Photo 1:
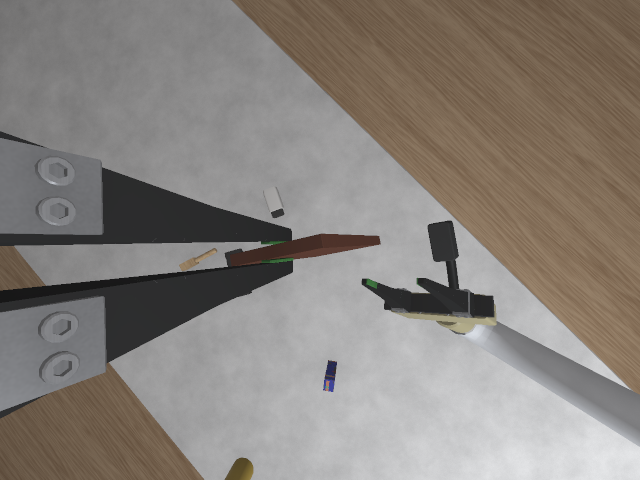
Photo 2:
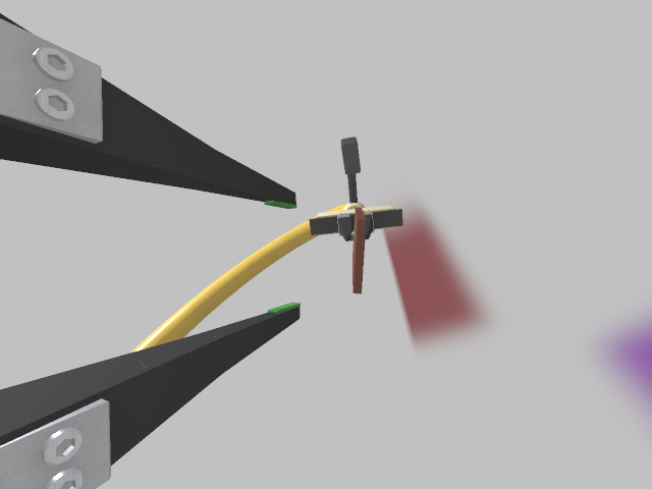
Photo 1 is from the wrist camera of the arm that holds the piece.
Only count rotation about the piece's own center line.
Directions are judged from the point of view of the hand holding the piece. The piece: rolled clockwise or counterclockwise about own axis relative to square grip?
counterclockwise

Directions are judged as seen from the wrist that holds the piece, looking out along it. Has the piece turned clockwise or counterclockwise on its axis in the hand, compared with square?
counterclockwise

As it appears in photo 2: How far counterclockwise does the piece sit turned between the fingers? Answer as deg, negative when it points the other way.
-9
